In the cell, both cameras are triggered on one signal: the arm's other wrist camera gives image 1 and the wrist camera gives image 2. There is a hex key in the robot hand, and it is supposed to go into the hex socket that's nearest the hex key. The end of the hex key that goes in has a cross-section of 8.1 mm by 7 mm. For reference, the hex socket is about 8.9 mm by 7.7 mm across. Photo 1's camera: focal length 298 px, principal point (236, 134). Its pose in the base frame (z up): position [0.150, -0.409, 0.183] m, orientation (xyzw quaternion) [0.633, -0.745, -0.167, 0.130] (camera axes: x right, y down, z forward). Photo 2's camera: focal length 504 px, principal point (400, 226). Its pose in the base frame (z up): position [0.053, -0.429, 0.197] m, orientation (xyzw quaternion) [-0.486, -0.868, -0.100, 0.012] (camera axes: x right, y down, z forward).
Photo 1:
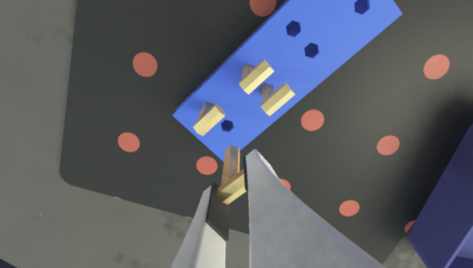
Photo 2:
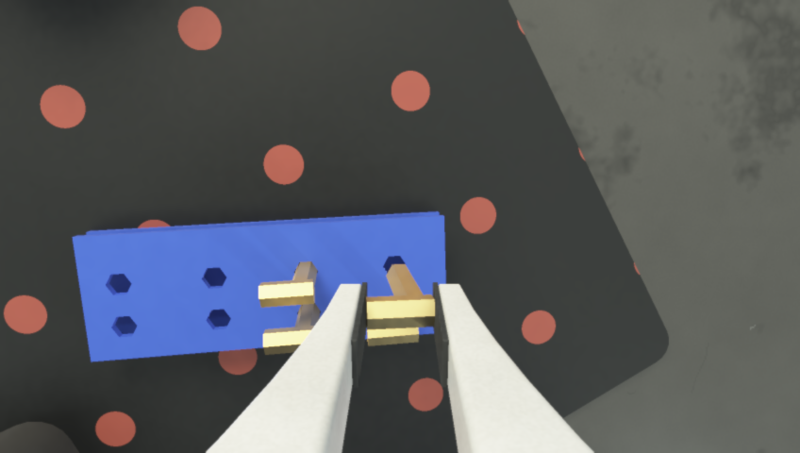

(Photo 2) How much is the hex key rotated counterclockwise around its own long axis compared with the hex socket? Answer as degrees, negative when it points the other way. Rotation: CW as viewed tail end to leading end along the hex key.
-2

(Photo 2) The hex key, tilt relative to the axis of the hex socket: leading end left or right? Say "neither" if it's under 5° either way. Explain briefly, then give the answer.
Leading end at (398, 274)
30 mm back along its center line: (413, 304)
If it were straight, that would be at (411, 304)
The difference has a component of 1.2 px right
At about 3.82 px/mm, that's 1.2 / 3.82 = 0.3 mm
Its tail end leans asin(0.3 / 30) = 1° that way, so its leading end points left
So: neither

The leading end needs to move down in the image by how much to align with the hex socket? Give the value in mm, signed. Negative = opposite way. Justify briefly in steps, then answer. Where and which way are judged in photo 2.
Leading end at (398, 274), hex socket at (394, 265)
Gap along the axis ≈ 29.7 mm
Pushed straight in, it lands at (389, 254)
Its miss has a component of 11.5 px up in the image
Scale that way ≈ 2.59 px/mm
Offset = 11.5 / 2.59 = 4.4 mm
So: 4.4

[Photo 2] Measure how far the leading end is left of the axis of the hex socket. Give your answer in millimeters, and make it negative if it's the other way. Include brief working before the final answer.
Leading end at (398, 274), hex socket at (394, 265)
Gap along the axis ≈ 29.7 mm
Pushed straight in, it lands at (389, 254)
Its miss has a component of 5.1 px left
Scale that way ≈ 2.64 px/mm
Offset = 5.1 / 2.64 = 1.9 mm
So: 1.9
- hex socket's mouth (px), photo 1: (227, 126)
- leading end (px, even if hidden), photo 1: (232, 151)
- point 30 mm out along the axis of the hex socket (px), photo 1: (224, 148)
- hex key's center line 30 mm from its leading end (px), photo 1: (230, 183)
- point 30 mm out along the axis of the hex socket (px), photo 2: (404, 288)
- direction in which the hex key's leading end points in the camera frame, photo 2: [-0.13, -0.16, 0.98]
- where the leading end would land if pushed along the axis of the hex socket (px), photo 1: (234, 129)
